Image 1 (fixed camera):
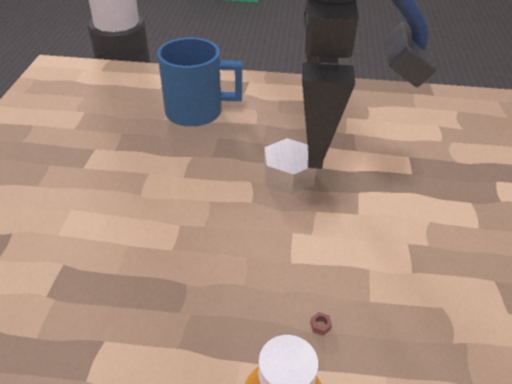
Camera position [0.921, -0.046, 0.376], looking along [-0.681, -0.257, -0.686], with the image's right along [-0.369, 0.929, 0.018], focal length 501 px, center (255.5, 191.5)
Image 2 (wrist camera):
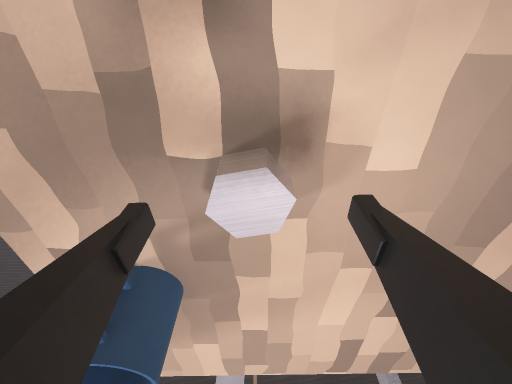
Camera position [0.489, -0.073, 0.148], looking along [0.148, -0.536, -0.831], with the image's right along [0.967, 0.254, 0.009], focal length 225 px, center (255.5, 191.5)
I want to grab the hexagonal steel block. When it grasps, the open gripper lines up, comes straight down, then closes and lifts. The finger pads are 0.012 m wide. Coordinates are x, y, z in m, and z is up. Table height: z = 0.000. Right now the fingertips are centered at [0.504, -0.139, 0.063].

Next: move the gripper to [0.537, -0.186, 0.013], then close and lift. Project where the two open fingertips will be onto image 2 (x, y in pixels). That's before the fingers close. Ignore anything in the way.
[217, 225] and [336, 221]

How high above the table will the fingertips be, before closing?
0.013 m

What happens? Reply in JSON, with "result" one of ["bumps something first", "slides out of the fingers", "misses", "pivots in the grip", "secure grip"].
{"result": "slides out of the fingers"}

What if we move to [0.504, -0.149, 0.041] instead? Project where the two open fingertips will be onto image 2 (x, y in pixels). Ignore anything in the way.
[166, 201] and [328, 195]

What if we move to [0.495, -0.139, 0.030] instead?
[158, 175] and [316, 169]

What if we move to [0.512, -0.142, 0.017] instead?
[190, 174] and [333, 168]

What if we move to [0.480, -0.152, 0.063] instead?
[101, 223] and [292, 216]

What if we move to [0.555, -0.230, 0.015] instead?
[229, 265] and [333, 261]

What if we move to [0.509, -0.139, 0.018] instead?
[186, 171] and [331, 166]

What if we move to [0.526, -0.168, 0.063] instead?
[191, 259] and [360, 253]
